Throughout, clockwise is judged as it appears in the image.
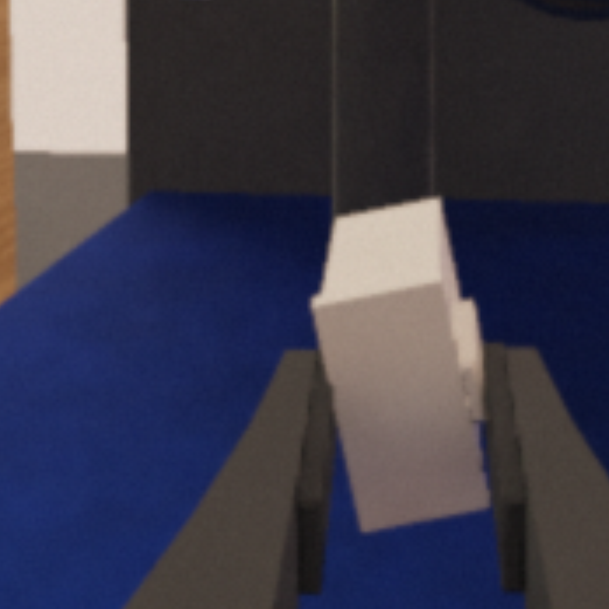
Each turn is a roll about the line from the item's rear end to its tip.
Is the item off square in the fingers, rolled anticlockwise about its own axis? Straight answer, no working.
Yes
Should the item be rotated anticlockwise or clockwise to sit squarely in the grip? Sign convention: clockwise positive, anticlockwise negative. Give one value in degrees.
11
